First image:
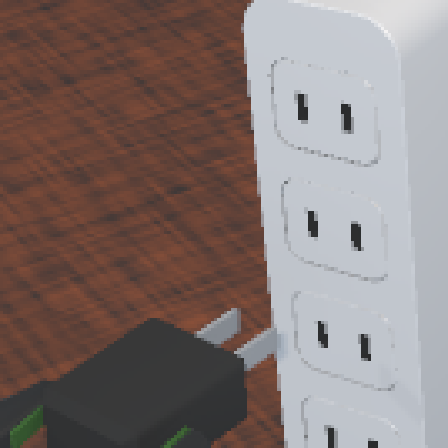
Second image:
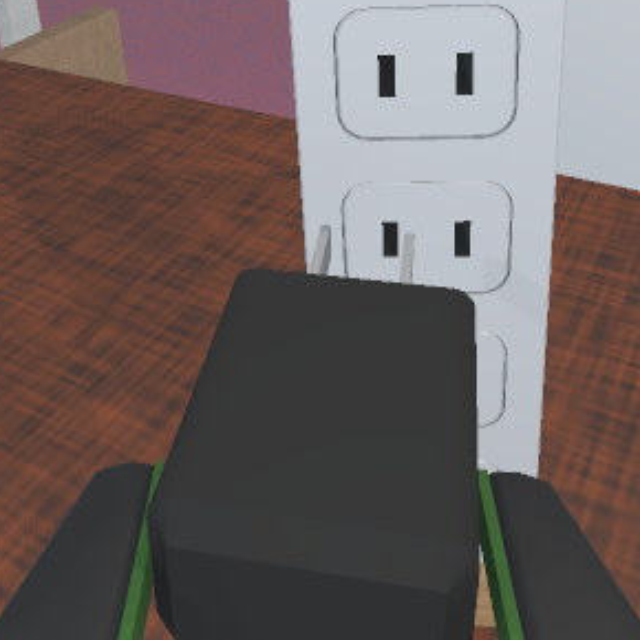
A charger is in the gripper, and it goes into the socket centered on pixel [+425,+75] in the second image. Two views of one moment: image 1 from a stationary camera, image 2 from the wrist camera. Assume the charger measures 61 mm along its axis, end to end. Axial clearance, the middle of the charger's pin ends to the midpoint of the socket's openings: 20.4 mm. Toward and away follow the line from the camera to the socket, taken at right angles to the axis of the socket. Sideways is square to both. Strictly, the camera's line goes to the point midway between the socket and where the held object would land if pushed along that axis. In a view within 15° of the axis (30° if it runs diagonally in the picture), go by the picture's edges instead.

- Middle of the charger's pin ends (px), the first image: x=257, y=327
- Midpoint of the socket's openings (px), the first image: x=334, y=230
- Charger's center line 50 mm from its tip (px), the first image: x=115, y=424
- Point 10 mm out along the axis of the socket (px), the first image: x=310, y=249
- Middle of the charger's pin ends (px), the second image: x=367, y=245
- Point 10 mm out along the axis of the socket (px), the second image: x=429, y=100
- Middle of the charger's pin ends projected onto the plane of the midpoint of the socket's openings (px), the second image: x=366, y=178
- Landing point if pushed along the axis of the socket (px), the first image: x=305, y=287
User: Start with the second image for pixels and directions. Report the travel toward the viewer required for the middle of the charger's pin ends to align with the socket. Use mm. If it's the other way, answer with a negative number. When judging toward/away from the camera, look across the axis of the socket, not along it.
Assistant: 18.8
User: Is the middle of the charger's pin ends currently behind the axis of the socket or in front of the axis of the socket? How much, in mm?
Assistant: Behind, 18.8 mm
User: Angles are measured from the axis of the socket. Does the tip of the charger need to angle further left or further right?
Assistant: Further left
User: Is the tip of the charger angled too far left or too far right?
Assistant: Too far right
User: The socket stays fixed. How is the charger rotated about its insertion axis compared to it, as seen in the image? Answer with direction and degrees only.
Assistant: clockwise 3 degrees
